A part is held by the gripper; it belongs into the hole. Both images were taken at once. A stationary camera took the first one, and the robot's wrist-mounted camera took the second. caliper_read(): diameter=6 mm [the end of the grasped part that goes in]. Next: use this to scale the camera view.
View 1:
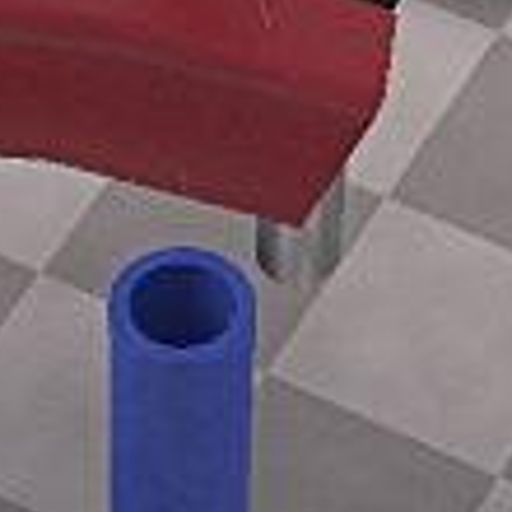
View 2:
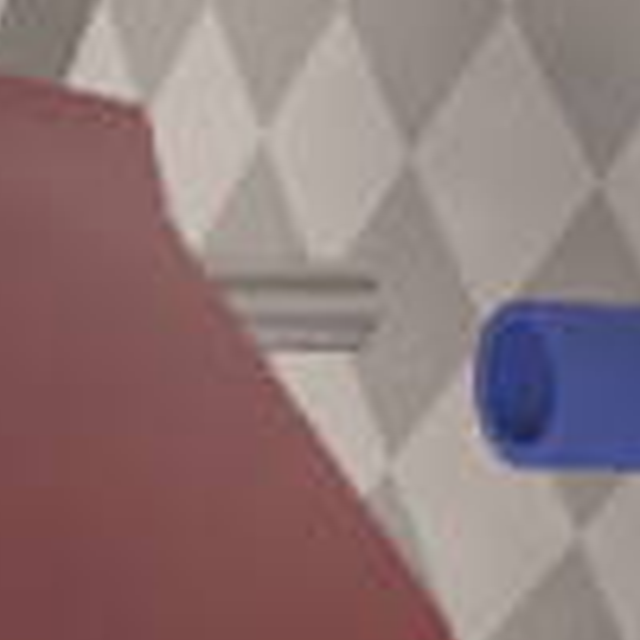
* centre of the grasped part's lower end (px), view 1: [297, 252]
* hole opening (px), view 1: [182, 304]
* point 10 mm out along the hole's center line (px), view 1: [183, 216]
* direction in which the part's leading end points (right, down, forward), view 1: [0.00, 0.58, 0.82]
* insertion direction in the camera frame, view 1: [0.00, 0.58, 0.82]
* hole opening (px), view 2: [520, 383]
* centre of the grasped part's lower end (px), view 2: [355, 306]
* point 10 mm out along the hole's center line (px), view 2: [383, 379]
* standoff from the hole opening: 8 mm
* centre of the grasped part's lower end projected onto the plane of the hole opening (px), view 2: [459, 310]
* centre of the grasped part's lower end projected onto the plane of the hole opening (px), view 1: [294, 321]
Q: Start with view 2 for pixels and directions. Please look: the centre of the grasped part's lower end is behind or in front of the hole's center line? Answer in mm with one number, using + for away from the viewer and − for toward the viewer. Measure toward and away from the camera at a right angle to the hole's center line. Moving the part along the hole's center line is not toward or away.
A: 7
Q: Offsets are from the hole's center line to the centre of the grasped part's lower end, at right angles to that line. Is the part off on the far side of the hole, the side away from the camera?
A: Yes
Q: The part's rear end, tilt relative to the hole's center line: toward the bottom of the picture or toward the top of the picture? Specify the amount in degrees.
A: 0°
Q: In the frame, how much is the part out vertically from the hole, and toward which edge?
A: 5 mm, toward the top edge
